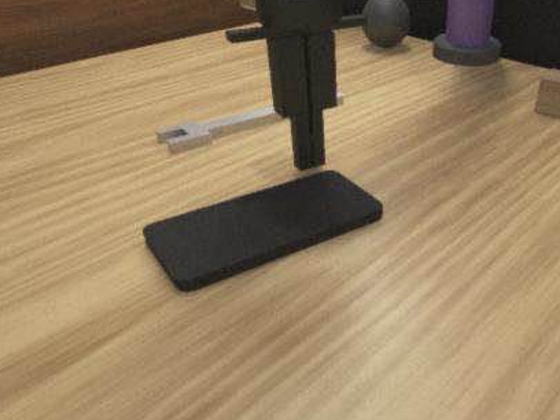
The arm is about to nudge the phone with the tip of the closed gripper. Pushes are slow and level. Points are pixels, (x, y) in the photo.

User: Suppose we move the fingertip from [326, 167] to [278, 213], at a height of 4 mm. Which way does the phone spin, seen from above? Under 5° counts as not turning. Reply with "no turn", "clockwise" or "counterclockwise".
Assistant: clockwise
